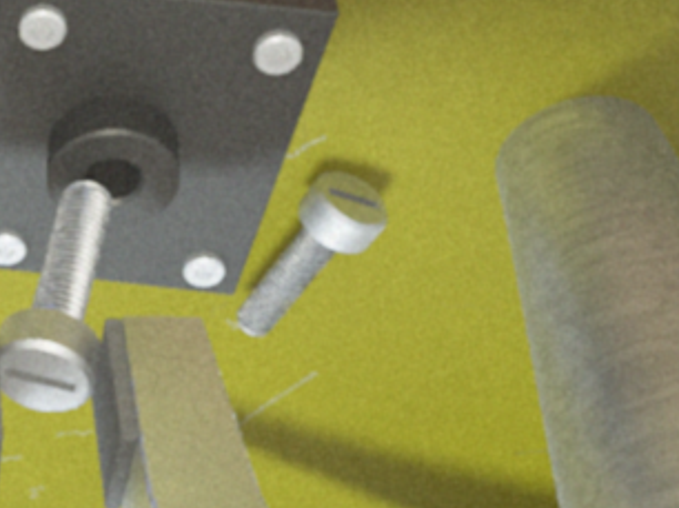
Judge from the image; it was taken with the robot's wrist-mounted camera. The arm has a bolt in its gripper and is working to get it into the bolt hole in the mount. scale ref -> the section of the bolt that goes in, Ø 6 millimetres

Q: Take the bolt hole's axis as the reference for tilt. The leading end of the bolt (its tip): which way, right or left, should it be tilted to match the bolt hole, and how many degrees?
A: Left, 9°
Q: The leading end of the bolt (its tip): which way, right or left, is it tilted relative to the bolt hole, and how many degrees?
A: Right, 9°
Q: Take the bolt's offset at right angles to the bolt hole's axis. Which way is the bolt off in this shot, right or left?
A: It's off to the left.
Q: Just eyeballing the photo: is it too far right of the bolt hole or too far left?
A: It's too far left.
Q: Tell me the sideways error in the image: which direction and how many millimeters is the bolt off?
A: Left, 3.1 mm
